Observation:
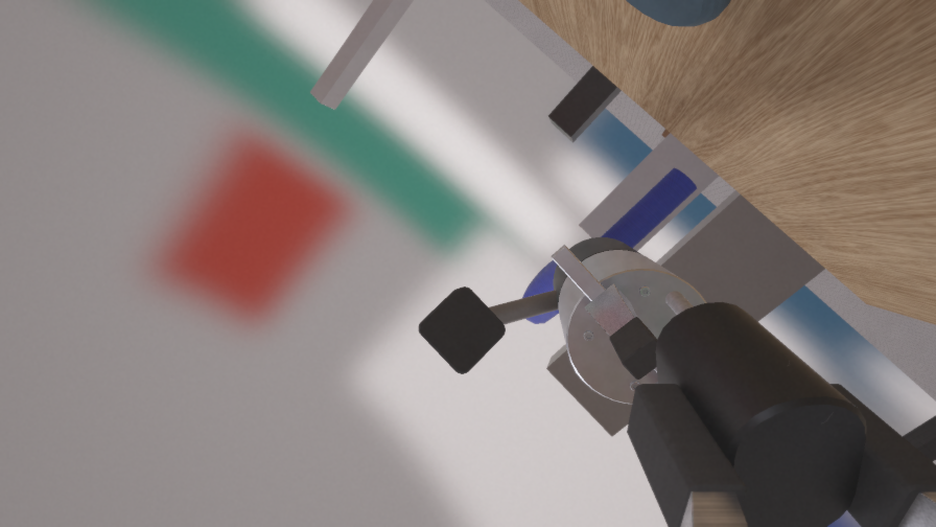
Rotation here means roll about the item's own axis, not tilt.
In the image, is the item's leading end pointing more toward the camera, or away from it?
away
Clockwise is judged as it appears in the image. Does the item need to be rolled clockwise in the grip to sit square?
yes
